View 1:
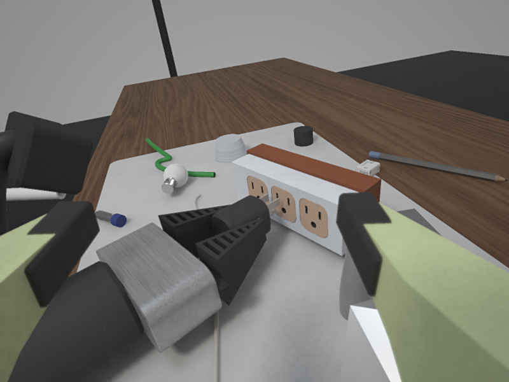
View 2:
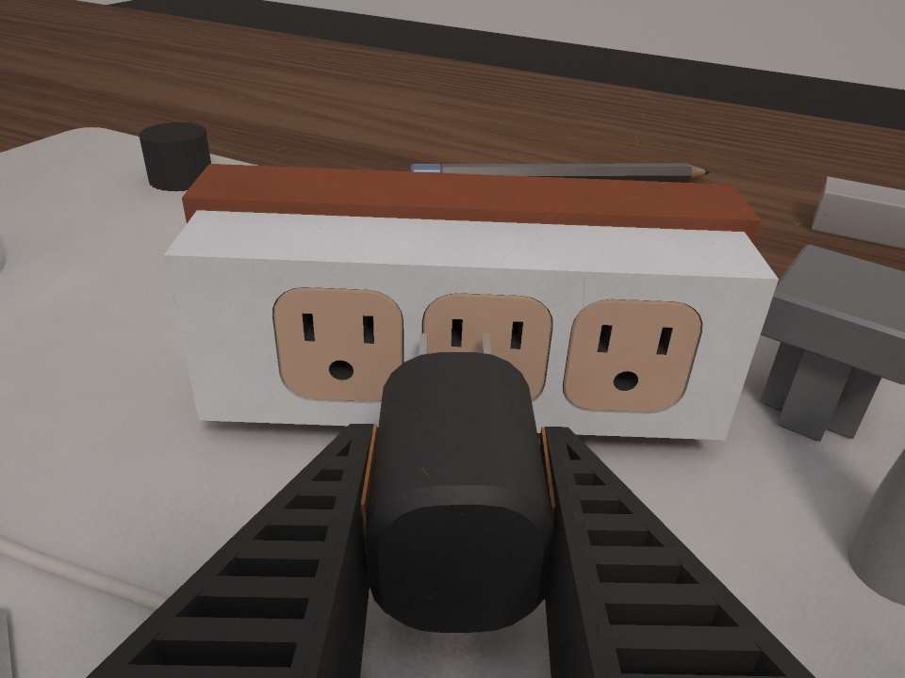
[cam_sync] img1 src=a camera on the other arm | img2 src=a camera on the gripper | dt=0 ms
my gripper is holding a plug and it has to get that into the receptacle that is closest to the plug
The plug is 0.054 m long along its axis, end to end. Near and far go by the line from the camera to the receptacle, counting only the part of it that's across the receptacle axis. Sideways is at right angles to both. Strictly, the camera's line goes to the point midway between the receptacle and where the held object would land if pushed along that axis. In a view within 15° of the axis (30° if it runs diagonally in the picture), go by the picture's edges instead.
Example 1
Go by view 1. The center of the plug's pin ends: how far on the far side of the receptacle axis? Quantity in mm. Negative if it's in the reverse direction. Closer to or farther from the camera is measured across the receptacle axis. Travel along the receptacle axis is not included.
+5.4
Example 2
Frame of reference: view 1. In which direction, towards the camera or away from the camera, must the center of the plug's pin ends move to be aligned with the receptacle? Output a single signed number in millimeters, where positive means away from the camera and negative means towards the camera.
-5.4
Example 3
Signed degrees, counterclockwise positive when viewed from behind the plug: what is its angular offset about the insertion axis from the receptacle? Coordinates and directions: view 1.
+2
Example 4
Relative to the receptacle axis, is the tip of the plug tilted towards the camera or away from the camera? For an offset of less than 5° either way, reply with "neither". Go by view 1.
neither
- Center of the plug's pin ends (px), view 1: (274, 204)
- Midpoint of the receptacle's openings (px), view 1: (283, 204)
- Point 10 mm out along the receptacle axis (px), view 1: (274, 209)
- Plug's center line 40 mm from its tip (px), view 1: (237, 226)
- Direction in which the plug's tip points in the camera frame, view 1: [0.73, -0.39, 0.56]
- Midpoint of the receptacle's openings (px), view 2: (485, 354)
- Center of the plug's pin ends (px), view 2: (454, 365)
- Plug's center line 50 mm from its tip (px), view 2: (459, 550)
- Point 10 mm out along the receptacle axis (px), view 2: (486, 382)
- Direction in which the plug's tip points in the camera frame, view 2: [-0.01, -0.54, 0.84]
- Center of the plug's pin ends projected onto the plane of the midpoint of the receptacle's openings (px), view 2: (454, 354)
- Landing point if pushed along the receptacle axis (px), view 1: (277, 202)
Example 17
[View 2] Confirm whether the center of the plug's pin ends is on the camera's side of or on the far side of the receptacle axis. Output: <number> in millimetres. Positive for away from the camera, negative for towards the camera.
+0.2
